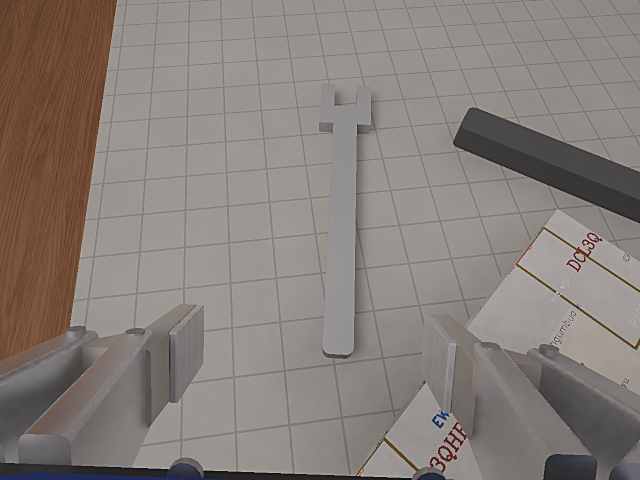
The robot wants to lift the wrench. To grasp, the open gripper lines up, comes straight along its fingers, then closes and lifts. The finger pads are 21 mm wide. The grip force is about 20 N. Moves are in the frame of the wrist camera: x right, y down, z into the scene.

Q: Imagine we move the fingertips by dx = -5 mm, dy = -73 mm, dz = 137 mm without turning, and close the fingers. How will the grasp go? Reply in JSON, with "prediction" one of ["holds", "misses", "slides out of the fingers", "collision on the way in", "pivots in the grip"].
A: {"prediction": "holds"}
